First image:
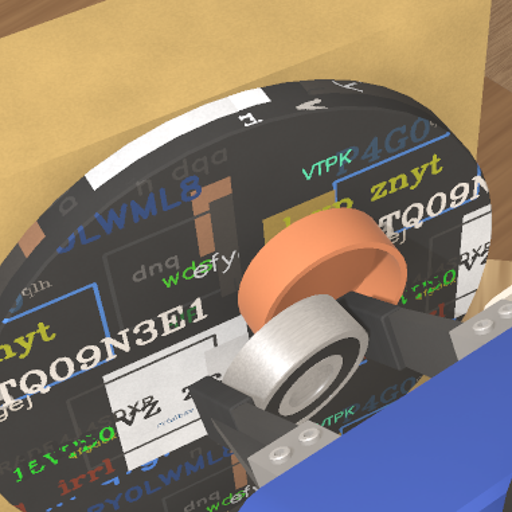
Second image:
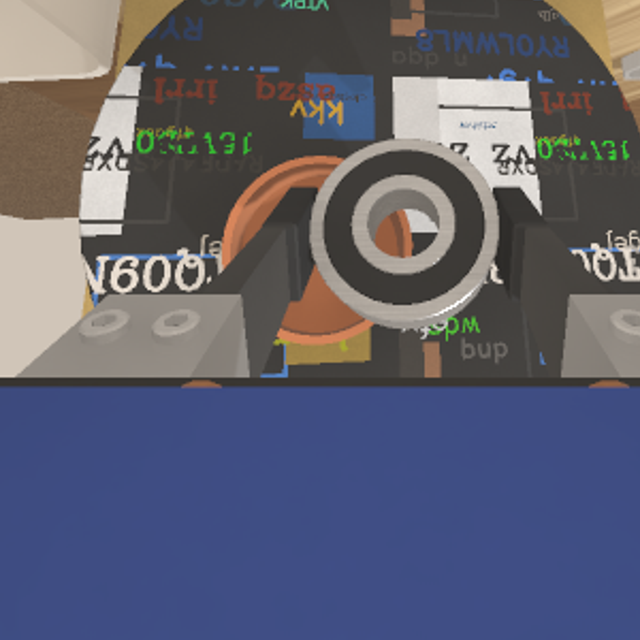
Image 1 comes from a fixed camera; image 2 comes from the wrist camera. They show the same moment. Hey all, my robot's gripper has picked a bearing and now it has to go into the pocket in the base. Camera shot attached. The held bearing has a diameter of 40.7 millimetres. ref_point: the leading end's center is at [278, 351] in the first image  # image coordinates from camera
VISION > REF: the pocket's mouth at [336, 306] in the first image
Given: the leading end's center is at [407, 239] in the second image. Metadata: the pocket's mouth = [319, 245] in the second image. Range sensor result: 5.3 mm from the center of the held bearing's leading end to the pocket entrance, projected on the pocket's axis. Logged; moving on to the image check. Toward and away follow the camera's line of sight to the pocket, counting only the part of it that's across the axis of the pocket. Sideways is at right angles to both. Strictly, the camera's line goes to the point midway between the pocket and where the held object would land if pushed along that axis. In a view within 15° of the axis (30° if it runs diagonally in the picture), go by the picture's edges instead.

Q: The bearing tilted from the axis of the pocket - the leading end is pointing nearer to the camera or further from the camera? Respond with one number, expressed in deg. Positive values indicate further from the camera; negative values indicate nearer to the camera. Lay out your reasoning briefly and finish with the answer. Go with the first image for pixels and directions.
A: Leading end at [278, 351]
10 mm back along its center line: [303, 377]
If it were straight, that would be at [296, 377]
The difference has a component of 4.4 px further from the camera
At about 2.03 px/mm, that's 4.4 / 2.03 = 2.2 mm
Its tail end leans asin(2.2 / 10) = 13° that way, so its leading end points nearer to the camera
So: -13
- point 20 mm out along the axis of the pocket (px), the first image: [373, 357]
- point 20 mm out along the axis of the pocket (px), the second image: [317, 233]
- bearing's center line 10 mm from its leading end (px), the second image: [404, 226]
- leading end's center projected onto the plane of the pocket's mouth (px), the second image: [403, 242]
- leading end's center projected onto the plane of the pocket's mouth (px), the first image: [269, 337]
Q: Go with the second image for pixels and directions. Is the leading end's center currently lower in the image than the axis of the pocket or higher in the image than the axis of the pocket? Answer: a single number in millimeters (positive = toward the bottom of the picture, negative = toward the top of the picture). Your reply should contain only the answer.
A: -1.1
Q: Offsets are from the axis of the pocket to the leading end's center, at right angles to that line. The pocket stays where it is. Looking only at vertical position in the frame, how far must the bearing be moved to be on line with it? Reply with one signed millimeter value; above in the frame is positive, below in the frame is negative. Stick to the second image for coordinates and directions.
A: -1.1 mm
